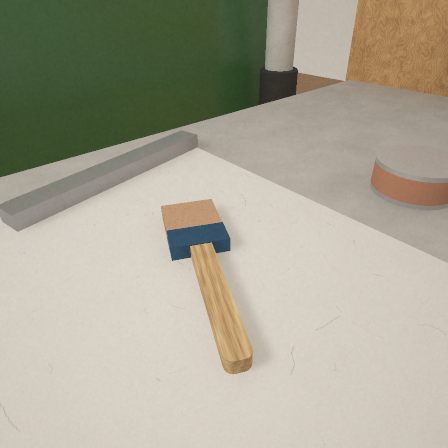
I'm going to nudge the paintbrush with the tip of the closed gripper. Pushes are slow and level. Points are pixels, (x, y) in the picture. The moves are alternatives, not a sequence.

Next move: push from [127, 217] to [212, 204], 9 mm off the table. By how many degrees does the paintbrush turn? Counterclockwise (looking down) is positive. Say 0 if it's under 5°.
-28

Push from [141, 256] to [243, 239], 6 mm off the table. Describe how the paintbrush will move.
It slides, and turns clockwise by about 35° (seen from above).

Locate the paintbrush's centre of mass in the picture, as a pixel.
[201, 250]

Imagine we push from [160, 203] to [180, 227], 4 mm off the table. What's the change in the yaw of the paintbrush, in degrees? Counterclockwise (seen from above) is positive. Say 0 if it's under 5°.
0

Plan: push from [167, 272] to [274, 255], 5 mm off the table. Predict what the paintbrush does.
It slides, and turns counterclockwise by about 50° (seen from above).

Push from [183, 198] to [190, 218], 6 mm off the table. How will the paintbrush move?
It slides along with almost no turn.

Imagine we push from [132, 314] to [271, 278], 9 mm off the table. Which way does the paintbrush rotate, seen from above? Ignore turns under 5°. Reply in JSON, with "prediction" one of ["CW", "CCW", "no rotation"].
{"prediction": "CCW"}

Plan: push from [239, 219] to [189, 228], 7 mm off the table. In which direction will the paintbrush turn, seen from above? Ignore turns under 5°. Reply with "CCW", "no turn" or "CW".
CCW

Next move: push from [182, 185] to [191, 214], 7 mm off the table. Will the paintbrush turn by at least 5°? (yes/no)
no
